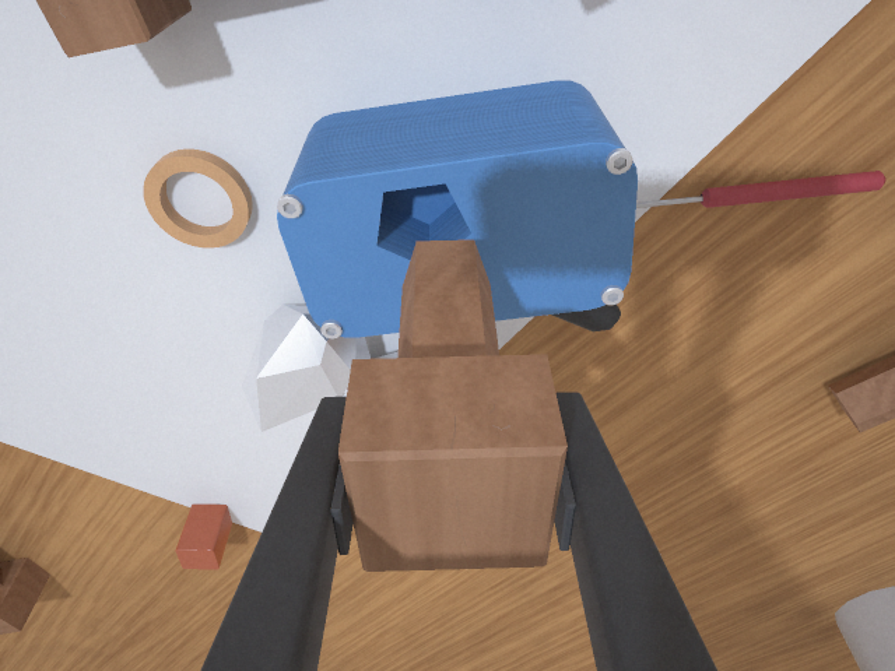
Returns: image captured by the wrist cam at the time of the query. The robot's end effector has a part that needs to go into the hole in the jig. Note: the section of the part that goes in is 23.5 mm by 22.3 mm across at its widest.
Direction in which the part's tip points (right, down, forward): [-0.02, -0.64, 0.76]
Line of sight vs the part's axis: 34 degrees
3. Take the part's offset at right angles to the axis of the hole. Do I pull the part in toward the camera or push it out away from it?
Pull it in toward the camera, 6.8 mm.
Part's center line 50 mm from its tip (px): (450, 415)
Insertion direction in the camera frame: [-0.02, -0.64, 0.77]
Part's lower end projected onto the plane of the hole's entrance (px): (445, 247)
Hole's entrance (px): (421, 226)
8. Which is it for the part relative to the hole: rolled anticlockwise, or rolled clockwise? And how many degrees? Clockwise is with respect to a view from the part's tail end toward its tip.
Clockwise, 7 degrees
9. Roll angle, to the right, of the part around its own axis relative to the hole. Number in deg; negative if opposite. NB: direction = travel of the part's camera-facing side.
7
